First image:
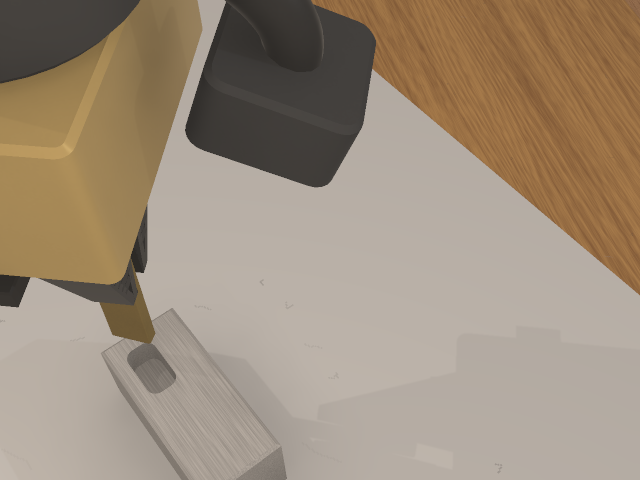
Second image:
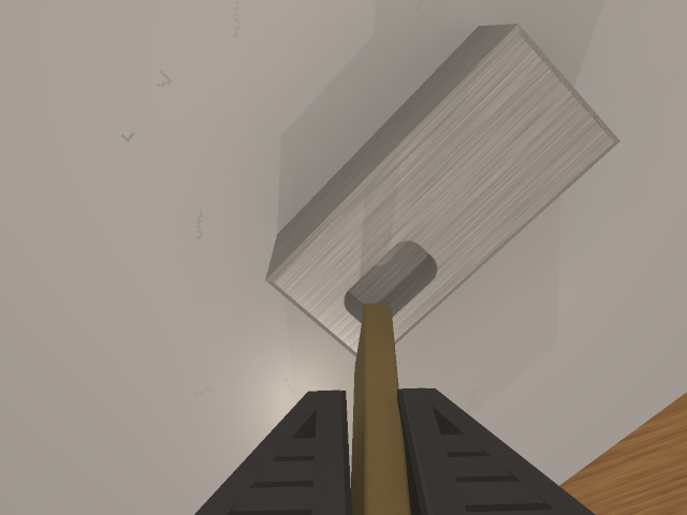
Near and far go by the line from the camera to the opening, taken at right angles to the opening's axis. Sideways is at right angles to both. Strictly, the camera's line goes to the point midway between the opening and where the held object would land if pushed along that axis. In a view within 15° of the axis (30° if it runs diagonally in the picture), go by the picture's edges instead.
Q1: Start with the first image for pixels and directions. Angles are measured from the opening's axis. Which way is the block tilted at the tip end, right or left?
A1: Left
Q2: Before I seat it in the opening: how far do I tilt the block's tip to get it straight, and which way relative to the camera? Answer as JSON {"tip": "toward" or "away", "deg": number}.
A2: {"tip": "away", "deg": 3}
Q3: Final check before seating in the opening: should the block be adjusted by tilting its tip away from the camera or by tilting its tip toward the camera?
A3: It should be adjusted by tilting its tip 3° away from the camera.
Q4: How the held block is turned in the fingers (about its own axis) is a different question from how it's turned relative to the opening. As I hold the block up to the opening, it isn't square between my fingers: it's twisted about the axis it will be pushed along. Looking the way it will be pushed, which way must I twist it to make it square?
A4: Counterclockwise
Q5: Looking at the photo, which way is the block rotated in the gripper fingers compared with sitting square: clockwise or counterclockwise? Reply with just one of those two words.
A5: clockwise
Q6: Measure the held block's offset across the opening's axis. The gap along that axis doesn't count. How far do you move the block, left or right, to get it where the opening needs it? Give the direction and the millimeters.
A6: 1.0 mm right
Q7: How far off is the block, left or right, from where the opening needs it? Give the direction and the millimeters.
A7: 1.0 mm left
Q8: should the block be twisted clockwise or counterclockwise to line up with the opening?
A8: clockwise
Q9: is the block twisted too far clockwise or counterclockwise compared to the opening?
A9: counterclockwise
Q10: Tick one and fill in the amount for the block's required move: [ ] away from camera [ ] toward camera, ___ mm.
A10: Toward camera, 6.5 mm
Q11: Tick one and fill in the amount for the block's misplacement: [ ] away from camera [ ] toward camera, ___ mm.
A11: Away from camera, 6.5 mm
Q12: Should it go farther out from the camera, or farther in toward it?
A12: Farther in toward the camera, 6.5 mm.
